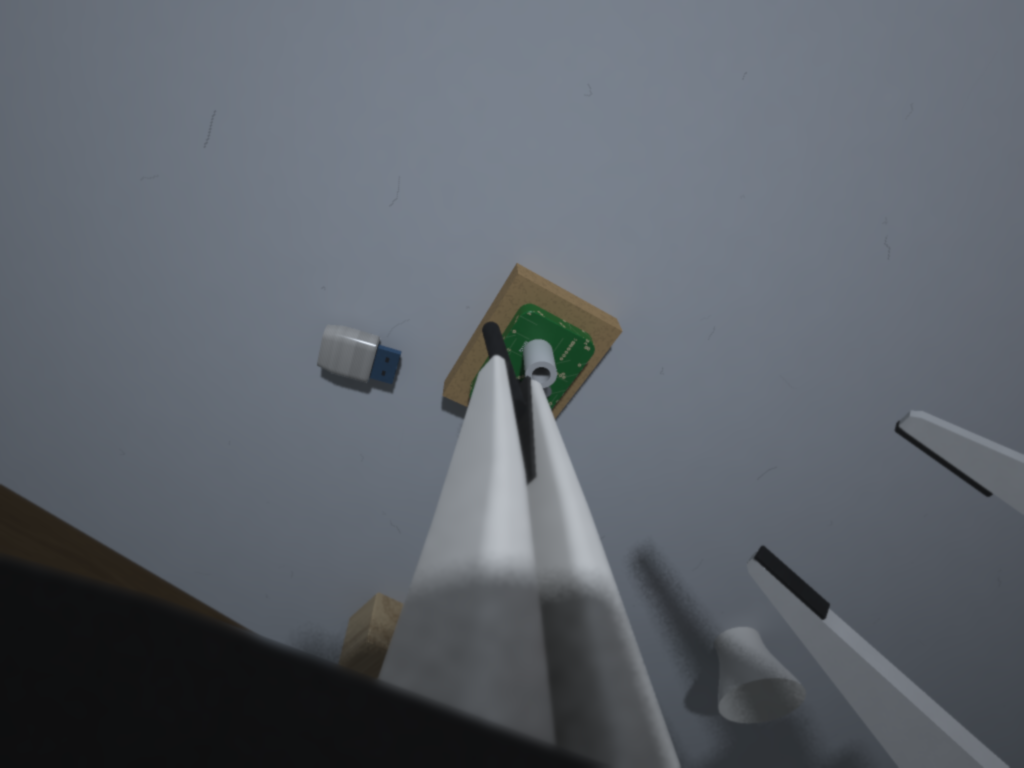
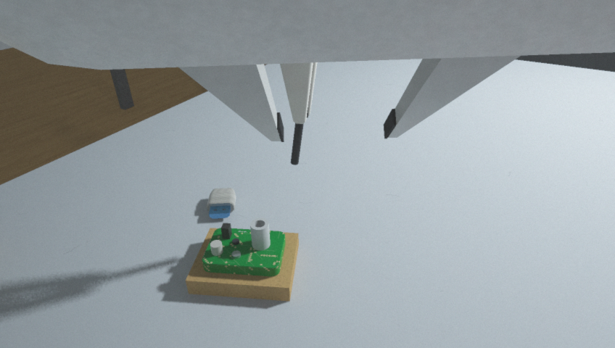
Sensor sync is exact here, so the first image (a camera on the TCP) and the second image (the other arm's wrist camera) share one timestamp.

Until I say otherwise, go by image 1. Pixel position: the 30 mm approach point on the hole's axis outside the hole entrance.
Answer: [549, 430]
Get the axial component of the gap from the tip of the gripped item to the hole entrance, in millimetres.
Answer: 24 mm
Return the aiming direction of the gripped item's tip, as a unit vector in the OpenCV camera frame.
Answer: [-0.14, -0.46, 0.87]
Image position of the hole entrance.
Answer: [541, 375]
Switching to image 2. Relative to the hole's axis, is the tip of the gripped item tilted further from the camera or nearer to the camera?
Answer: further
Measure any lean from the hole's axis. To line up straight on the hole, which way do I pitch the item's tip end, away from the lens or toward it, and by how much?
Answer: Toward the lens, 5°
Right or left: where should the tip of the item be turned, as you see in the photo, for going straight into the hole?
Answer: right
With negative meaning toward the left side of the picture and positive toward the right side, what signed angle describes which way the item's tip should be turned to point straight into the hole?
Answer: +7°
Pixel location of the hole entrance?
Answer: [259, 223]
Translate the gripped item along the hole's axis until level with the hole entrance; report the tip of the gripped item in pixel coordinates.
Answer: [295, 195]
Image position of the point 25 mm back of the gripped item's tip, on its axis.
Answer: [299, 125]
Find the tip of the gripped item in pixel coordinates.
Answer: [294, 162]
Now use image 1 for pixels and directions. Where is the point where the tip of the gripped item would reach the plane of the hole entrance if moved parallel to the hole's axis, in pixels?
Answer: [490, 294]
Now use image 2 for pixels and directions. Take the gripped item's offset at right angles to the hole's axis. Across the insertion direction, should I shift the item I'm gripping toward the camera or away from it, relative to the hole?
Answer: I should shift it toward the camera.
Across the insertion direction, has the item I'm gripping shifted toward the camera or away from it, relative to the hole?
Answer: It has shifted away from the camera.
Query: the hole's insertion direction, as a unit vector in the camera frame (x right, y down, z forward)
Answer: [0.00, 0.85, 0.53]
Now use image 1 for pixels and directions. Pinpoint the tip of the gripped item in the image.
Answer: [490, 329]
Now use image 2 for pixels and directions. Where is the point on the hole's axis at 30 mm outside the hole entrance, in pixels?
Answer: [255, 178]
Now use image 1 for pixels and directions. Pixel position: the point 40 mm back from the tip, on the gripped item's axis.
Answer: [513, 405]
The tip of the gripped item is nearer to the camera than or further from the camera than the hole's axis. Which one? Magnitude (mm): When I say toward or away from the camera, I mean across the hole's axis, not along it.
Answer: nearer, 30 mm
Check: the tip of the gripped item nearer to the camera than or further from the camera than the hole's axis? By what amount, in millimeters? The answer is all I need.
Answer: nearer, 30 mm
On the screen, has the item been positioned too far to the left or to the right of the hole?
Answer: It has been positioned too far to the left.
